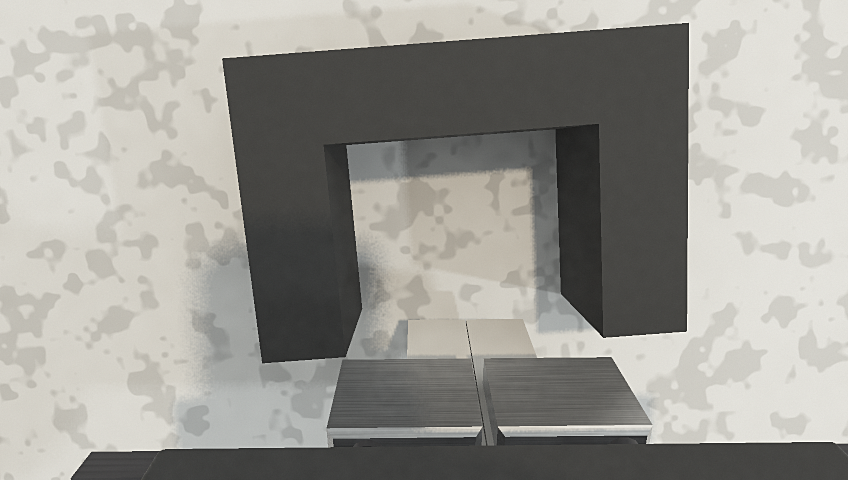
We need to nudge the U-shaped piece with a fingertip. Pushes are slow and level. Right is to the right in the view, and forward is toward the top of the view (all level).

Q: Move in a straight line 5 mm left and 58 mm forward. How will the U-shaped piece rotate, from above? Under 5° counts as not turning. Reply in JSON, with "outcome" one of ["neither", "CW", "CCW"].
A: {"outcome": "neither"}

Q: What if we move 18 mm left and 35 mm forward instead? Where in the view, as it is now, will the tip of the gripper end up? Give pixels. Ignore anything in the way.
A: (383, 184)

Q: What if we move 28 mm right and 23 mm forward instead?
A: (592, 238)
